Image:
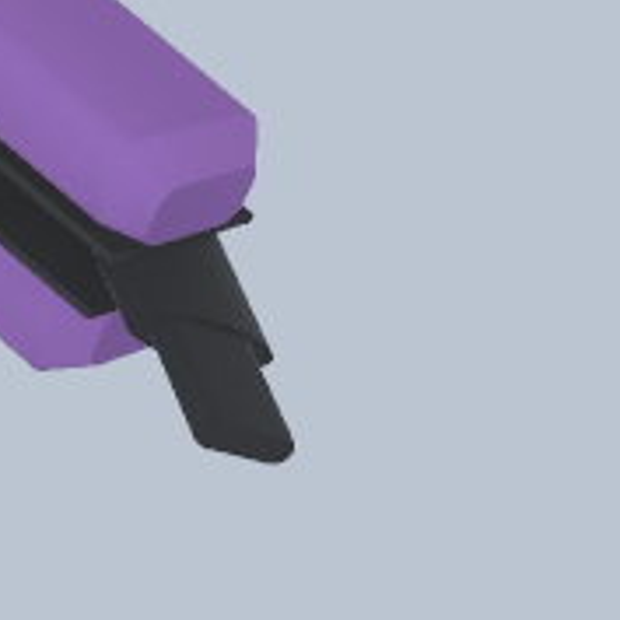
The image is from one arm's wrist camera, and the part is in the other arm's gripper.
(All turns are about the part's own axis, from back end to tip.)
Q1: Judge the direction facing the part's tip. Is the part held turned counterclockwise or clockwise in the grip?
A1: clockwise
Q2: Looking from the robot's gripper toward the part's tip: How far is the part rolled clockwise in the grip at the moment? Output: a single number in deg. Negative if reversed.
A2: -6.9
